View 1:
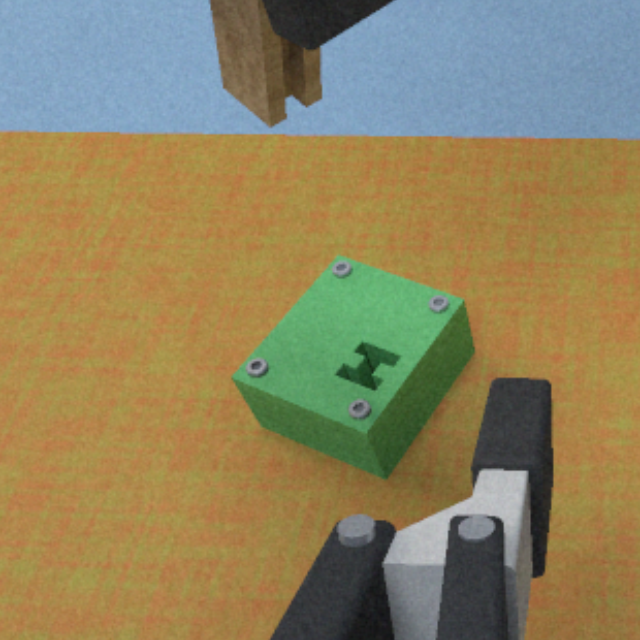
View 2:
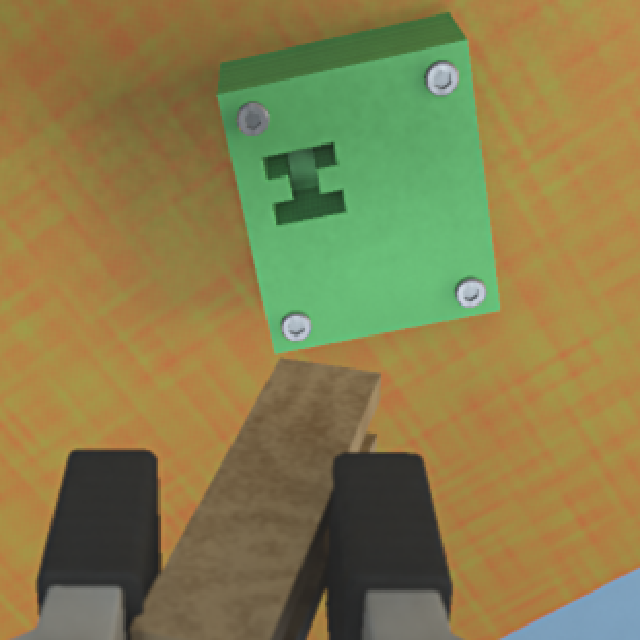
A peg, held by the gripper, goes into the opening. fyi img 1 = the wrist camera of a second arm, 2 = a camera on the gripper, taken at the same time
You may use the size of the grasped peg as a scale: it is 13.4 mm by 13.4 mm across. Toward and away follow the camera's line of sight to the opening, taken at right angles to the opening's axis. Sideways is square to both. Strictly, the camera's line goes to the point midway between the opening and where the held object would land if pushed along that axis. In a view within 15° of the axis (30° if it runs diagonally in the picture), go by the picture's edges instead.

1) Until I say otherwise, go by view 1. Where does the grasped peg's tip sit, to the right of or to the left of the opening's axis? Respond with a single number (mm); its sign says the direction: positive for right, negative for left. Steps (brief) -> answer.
Leading end at (273, 93), opening at (368, 365)
Gap along the axis ≈ 88.5 mm
Pushed straight in, it lands at (373, 360)
Its miss has a component of 5.8 px right
Scale that way ≈ 3.57 px/mm
Offset = 5.8 / 3.57 = 1.6 mm
=> +1.6

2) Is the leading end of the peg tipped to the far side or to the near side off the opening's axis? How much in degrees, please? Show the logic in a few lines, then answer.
If it were straight, the peg would be seen about 58° from end-on
It's seen about 46° from end-on
Its back end leans 58 - 46 = 12° to the near side, so its leading end points to the far side
=> 12° to the far side

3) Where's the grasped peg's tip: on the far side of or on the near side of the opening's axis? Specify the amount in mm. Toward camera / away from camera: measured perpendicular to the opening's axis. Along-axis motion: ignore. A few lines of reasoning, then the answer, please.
View 1: leading end at (273, 93), opening at (368, 365)
View 2: leading end at (328, 409), opening at (304, 185)
Let g be the gap along the axis, d the offset away from view 1's camera, and s the offset to the right in view 1
s ≈ 1.6 mm
In view 1 it looks 58.1 mm out along the axis: 0.65 g + 0.76 d = 58.1
In view 2 it looks 0.0 mm across the axis (right is positive): 0.81 d - 0.59 s = 0.0
Solving: g = 88.0 mm, d = 1.2 mm
=> 1.2 mm to the far side

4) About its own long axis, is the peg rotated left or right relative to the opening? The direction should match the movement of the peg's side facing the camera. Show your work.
Across its leading end, its midline runs from (246, 107) to (298, 79)
Matched to the opening, that would run from (252, 111) to (293, 75)
So it's rolled about 13° left
=> Left

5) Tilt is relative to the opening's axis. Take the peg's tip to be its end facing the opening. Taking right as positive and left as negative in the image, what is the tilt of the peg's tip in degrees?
-11°

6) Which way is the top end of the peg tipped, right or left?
It's tipped right.
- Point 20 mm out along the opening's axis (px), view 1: (351, 319)
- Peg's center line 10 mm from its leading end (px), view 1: (269, 53)
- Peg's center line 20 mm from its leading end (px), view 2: (288, 494)
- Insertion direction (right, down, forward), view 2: [0.01, -0.51, 0.86]
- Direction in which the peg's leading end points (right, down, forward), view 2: [0.29, -0.55, 0.78]
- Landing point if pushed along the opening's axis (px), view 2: (305, 195)

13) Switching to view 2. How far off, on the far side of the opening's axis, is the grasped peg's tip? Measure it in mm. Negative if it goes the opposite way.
+2.0

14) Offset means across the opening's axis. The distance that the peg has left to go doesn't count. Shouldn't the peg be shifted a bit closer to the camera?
Yes
